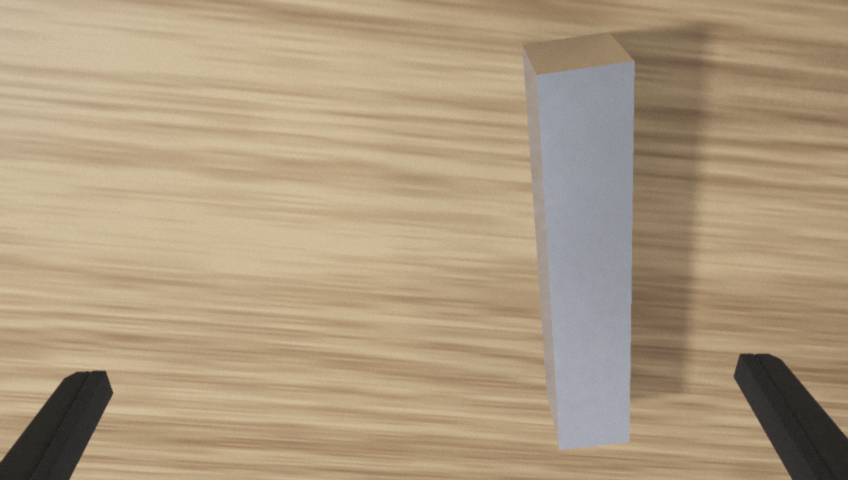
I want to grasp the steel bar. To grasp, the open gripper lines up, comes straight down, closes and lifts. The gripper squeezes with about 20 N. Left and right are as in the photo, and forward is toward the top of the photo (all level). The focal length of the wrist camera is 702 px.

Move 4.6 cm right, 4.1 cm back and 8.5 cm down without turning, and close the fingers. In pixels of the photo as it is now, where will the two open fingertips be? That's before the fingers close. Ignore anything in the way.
(417, 276) and (742, 268)

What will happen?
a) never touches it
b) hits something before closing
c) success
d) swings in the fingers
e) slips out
c
